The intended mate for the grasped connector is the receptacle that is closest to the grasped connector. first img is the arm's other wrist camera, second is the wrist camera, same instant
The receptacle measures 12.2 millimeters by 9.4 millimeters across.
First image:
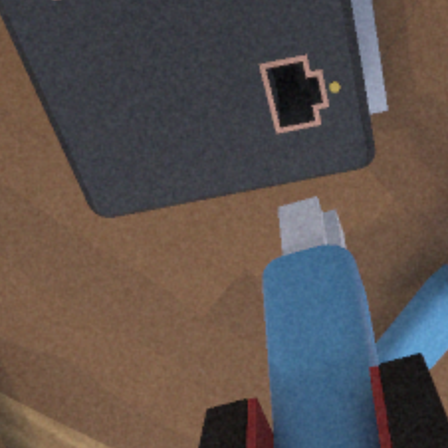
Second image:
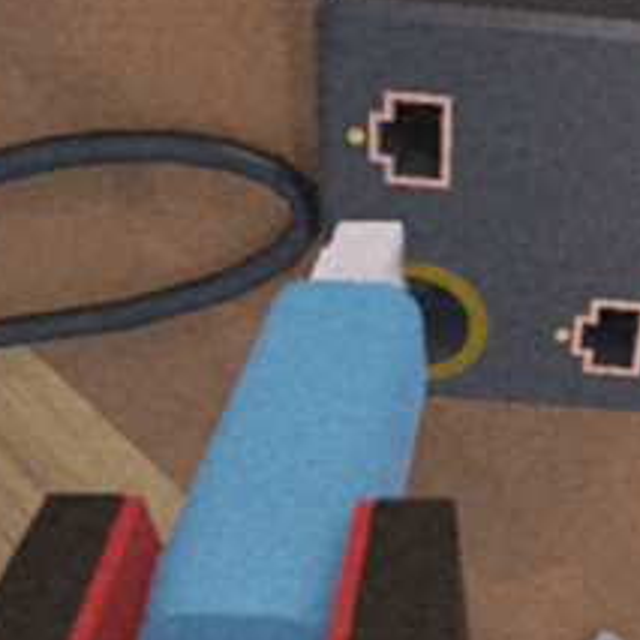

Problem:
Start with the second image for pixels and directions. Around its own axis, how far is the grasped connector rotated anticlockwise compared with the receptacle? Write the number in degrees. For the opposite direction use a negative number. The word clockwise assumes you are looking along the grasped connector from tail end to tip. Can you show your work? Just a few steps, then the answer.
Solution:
Across its tip, its midline runs from (336, 267) to (415, 268)
Matched to the receptacle, that would run from (335, 264) to (415, 271)
So it's rolled about 5° anticlockwise
=> 5

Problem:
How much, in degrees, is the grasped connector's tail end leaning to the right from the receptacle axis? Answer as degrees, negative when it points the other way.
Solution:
-1

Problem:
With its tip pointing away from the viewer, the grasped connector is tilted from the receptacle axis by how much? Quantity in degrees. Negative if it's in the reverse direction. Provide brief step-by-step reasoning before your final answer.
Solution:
If it were straight, the grasped connector would be seen about 34° from end-on
It's seen about 32° from end-on
Its tail end leans 34 - 32 = 2° toward the viewer, so its tip points away from the viewer
=> 2

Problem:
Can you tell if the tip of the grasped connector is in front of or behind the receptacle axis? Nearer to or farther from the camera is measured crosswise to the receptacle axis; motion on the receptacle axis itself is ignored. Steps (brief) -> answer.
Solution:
The second image: tip at (375, 267), receptacle at (417, 140)
The first image: tip at (307, 229), receptacle at (291, 95)
Let g be the gap along the axis, d the offset away from the second image's camera, and s the offset to the right in the second image
s ≈ -0.9 mm
In the second image it looks 14.7 mm out along the axis: 0.46 g + 0.89 d + 0.01 s = 14.7
In the first image it looks 20.8 mm out along the axis: 0.43 g - 0.9 d - 0.08 s = 20.8
Solving: g = 39.8 mm, d = -4.0 mm
=> in front
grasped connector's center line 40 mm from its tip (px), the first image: (330, 404)
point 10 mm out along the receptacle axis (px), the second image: (409, 174)
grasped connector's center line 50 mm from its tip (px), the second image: (265, 618)
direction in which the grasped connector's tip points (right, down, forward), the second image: [0.00, -0.55, 0.84]
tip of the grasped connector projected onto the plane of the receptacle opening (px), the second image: (417, 113)
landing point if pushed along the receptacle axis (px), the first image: (296, 115)
